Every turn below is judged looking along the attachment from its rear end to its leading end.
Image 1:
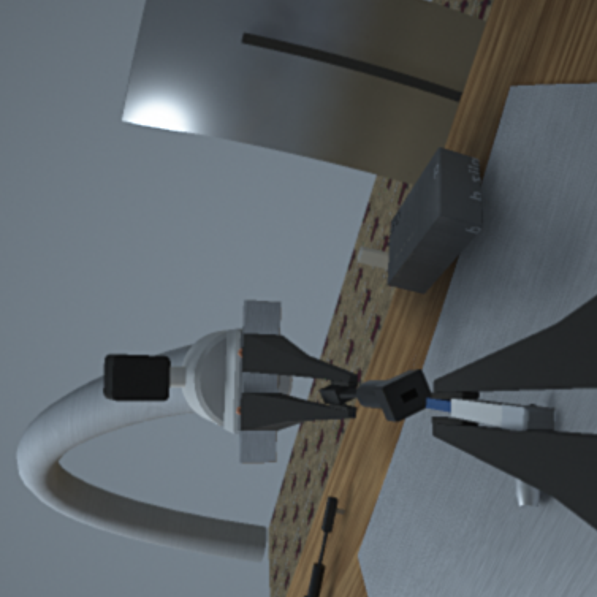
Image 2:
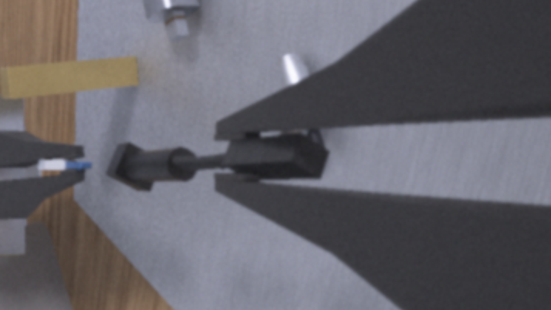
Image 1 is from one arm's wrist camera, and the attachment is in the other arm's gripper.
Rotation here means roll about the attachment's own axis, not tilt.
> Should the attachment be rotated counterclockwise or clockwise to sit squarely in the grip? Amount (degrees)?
Counterclockwise, 25°
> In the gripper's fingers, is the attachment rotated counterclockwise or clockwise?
Clockwise
